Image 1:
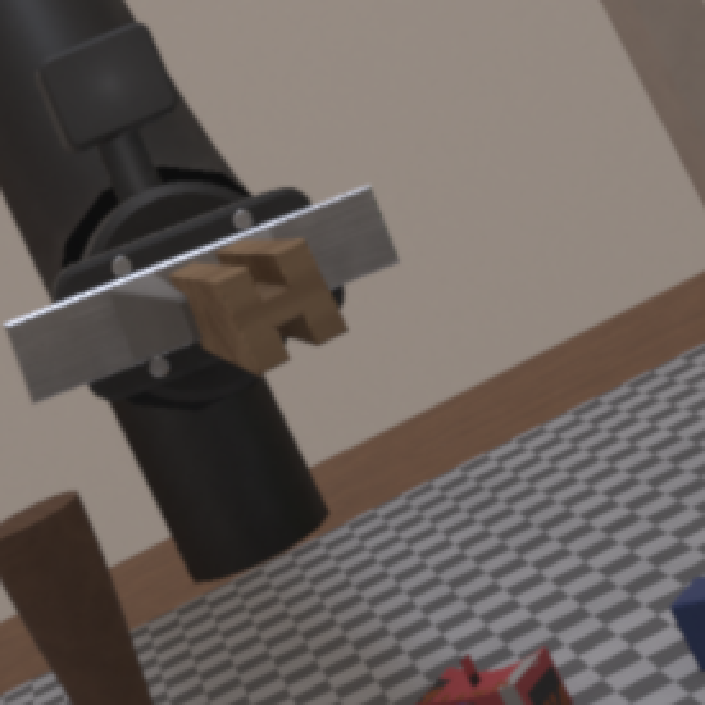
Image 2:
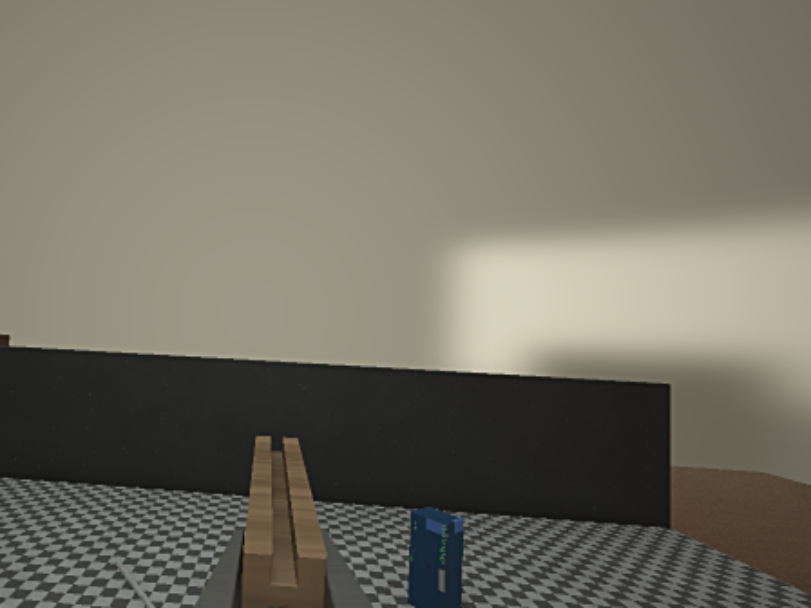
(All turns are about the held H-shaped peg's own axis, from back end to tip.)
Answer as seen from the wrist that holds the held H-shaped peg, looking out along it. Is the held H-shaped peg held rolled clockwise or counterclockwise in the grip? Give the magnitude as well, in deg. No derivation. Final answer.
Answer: 5° clockwise
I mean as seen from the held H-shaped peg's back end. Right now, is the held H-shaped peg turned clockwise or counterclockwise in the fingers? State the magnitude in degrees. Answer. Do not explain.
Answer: 5° clockwise
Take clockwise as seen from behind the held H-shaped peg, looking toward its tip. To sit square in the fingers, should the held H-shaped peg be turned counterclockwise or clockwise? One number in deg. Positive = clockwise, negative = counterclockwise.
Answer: -5
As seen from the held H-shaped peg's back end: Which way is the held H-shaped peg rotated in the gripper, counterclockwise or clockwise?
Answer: clockwise
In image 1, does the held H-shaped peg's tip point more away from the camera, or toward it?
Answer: toward
